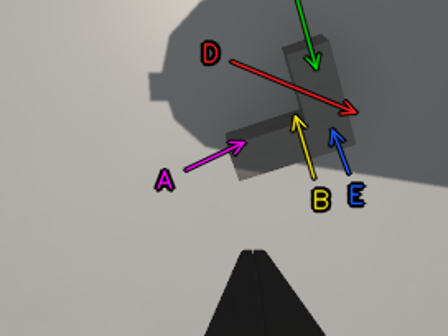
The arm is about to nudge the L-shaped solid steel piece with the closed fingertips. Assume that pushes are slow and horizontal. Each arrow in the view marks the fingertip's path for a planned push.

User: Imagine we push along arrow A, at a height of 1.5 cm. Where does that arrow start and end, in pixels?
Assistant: From (186, 169) to (243, 142)

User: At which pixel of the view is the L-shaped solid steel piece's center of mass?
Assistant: (297, 117)

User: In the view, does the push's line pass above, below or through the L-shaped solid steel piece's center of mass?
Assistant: Through it

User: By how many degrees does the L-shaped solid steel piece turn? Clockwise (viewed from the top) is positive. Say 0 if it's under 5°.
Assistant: 0
